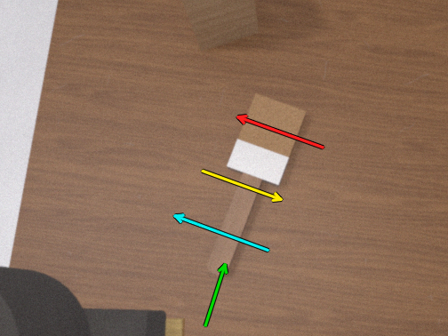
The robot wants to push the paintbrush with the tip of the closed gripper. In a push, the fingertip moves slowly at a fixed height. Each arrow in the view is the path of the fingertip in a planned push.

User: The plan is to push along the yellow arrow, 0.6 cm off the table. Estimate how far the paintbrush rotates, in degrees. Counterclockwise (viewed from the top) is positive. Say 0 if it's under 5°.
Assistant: 34

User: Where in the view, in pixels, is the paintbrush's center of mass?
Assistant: (255, 171)

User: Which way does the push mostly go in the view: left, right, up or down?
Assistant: right

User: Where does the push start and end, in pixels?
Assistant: From (202, 170) to (280, 199)
